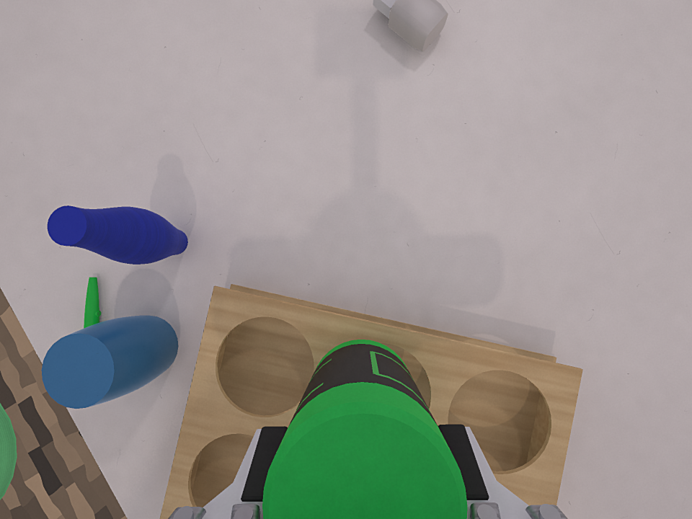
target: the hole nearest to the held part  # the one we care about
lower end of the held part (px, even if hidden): (361, 389)
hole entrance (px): (380, 393)
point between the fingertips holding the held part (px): (362, 438)
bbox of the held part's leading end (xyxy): [315, 343, 407, 436]
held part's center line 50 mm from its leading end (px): (362, 437)
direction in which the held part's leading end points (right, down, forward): [0.02, 0.06, 1.00]
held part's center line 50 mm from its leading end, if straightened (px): (361, 440)
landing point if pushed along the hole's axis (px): (361, 385)
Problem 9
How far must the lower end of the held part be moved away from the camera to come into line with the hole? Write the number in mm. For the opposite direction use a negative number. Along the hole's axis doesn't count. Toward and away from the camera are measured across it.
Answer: 4
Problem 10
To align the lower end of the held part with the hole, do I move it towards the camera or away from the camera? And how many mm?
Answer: away, 4 mm
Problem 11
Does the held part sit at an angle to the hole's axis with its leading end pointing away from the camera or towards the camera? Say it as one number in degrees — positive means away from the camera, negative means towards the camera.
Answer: 1
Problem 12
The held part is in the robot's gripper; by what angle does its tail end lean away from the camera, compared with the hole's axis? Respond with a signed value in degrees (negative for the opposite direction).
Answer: -1
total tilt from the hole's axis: 1°
